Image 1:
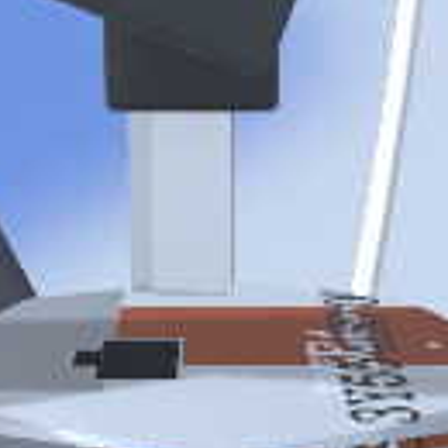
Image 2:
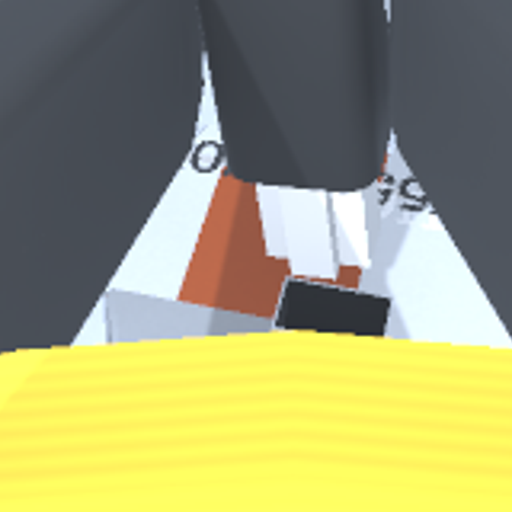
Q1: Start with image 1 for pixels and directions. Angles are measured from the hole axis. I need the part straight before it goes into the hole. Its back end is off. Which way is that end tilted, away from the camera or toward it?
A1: Away from the camera.

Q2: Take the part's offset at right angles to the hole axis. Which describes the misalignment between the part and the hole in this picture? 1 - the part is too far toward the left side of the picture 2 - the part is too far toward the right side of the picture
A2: 2

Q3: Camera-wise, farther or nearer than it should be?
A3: Farther

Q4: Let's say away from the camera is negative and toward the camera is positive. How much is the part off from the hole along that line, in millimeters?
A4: -2.1 mm
